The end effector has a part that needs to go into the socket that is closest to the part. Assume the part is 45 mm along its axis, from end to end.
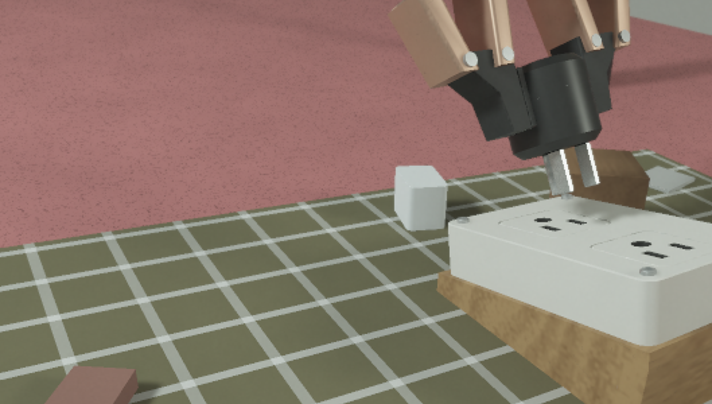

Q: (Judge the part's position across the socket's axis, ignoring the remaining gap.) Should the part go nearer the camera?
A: No
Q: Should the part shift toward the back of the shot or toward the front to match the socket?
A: Toward the back
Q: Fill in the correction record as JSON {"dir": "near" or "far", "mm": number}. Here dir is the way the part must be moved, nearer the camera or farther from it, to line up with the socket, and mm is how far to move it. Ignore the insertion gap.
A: {"dir": "far", "mm": 3.5}
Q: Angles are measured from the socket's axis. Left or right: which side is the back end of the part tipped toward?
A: Left
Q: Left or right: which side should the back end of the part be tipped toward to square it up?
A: Right
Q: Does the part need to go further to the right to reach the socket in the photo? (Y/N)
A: N
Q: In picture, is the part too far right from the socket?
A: Yes
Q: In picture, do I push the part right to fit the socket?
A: No
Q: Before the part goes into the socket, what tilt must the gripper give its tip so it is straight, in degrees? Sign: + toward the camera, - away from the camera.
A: -10°
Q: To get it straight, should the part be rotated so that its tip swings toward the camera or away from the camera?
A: Away from the camera
